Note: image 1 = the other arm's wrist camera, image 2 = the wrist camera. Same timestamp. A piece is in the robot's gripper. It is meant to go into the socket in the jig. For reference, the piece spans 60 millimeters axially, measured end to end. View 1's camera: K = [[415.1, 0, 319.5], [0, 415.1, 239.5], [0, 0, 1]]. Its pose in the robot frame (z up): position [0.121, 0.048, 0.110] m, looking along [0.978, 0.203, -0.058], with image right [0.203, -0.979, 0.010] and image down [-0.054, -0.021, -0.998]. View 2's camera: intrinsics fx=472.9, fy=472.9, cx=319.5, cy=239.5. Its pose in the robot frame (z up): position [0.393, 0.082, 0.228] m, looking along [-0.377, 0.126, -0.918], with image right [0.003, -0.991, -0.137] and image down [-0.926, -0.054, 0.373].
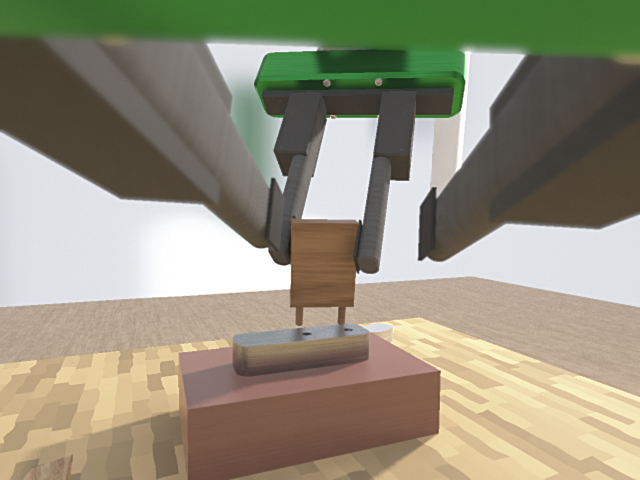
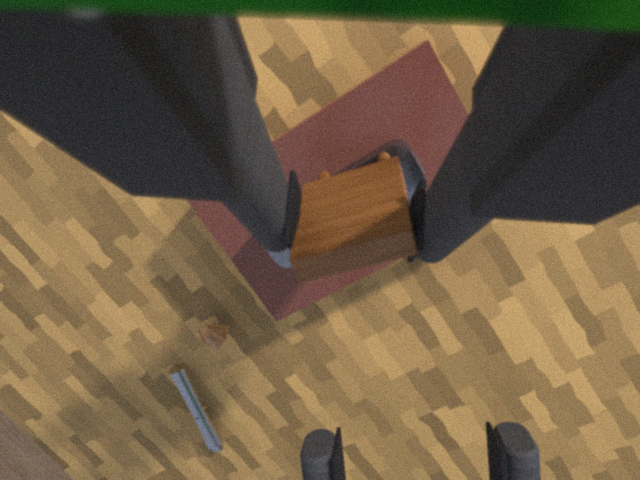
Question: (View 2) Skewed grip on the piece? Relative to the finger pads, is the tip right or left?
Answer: Left

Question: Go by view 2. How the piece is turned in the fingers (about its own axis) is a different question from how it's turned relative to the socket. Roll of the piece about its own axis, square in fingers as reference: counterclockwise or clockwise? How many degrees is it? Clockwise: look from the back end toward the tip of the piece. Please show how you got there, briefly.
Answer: Across its tip, its midline runs from [318, 176] to [389, 155]
Square in the fingers, that would run from [316, 164] to [390, 167]
So it's rolled about 21° counterclockwise
Answer: Counterclockwise, 21°

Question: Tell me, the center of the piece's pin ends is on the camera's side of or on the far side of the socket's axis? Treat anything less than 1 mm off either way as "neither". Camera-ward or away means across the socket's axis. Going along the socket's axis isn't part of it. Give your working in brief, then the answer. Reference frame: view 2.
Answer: View 2: tip at [353, 166], socket at [369, 195]
View 1: tip at [320, 324], socket at [328, 331]
Let g be the gap along the axis, d the offset away from view 2's camera, and s the offset to the right in view 2
s ≈ -8.6 mm
In view 2 it looks -10.2 mm out along the axis: 0.29 g + 0.95 d + 0.08 s = -10.2
In view 1 it looks 4.1 mm out along the axis: 0.96 g - 0.25 d - 0.09 s = 4.1
Solving: g = 0.8 mm, d = -10.3 mm
Answer: Camera's side

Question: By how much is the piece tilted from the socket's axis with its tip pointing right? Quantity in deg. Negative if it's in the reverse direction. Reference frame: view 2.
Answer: -6

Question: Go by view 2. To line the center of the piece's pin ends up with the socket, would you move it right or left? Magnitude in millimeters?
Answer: Right, 8.6 mm

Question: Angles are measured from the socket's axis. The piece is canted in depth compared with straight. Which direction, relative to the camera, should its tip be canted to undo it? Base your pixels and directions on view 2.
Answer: Away from the camera

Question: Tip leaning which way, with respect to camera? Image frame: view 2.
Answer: Toward the camera.

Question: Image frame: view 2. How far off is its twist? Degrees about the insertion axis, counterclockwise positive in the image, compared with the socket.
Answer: -14

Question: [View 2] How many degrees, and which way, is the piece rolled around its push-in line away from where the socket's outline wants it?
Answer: 14° clockwise.
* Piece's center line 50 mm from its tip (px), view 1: [324, 239]
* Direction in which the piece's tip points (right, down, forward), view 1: [-0.04, 0.96, 0.27]
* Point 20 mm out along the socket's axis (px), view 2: [367, 211]
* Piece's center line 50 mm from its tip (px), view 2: [353, 237]
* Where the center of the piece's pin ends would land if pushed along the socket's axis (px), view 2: [353, 165]
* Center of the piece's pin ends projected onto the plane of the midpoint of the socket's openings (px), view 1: [320, 325]
